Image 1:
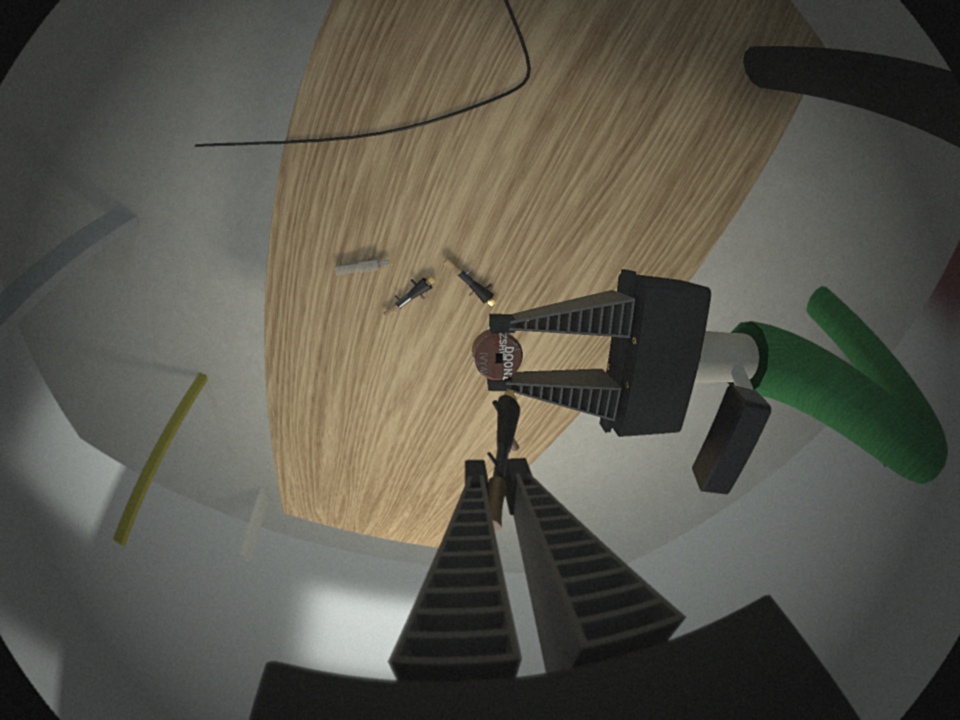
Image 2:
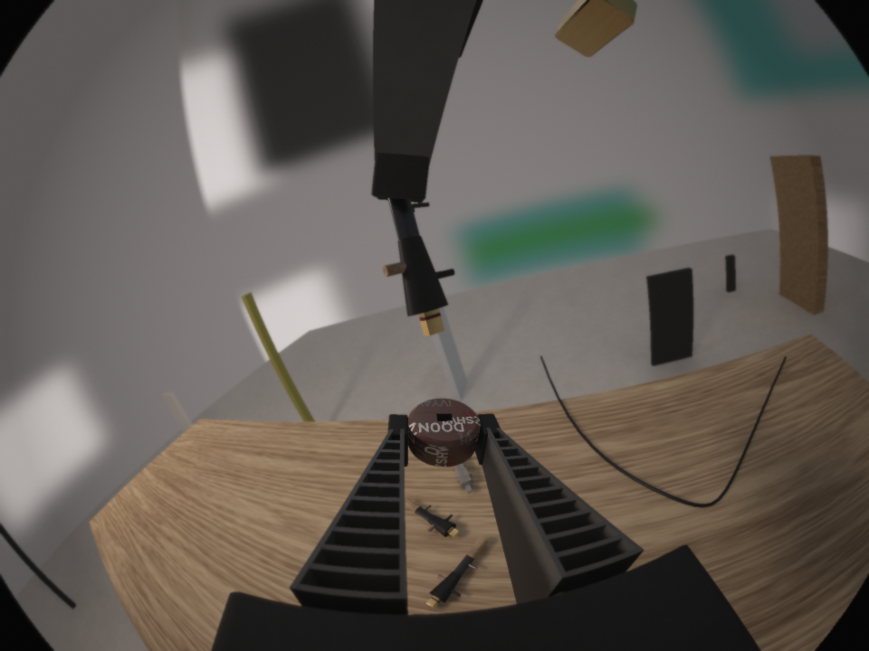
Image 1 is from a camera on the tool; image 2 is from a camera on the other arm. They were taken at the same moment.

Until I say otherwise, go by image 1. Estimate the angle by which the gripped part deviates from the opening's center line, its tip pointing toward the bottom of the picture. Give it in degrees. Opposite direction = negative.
-16

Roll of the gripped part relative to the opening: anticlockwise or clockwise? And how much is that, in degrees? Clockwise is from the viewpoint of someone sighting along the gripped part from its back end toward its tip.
28° anticlockwise

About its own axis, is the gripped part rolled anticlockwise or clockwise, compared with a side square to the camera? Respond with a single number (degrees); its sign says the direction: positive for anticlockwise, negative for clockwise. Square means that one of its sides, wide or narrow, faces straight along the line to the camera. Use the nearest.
28

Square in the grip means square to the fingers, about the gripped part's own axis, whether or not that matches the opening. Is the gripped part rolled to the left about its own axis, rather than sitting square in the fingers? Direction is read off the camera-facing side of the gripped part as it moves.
yes

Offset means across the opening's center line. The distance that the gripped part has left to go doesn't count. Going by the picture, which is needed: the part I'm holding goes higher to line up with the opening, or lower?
higher

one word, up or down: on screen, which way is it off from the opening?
down
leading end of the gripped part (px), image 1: (510, 395)
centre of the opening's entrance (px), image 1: (499, 358)
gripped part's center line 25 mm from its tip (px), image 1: (506, 426)
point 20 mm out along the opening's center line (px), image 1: (506, 368)
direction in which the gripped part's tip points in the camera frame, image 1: [0.16, -0.58, 0.80]
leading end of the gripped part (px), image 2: (434, 333)
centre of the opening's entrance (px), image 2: (444, 417)
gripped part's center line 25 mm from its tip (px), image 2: (418, 273)
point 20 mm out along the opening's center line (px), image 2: (448, 383)
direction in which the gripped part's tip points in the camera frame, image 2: [0.25, 0.96, 0.13]
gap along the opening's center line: 43.0 mm
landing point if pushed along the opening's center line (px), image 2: (428, 413)
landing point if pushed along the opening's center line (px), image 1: (495, 368)
